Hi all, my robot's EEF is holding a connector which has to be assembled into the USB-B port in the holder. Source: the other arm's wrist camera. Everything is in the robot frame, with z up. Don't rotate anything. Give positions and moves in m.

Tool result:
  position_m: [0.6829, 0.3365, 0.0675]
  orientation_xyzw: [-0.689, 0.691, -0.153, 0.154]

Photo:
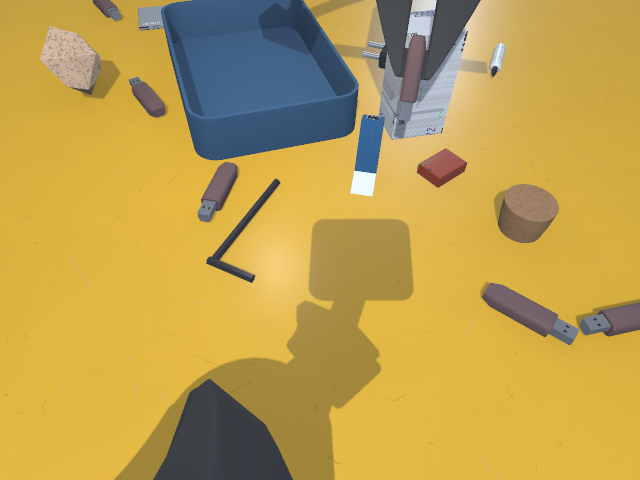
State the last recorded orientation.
[-0.689, 0.691, -0.153, 0.154]
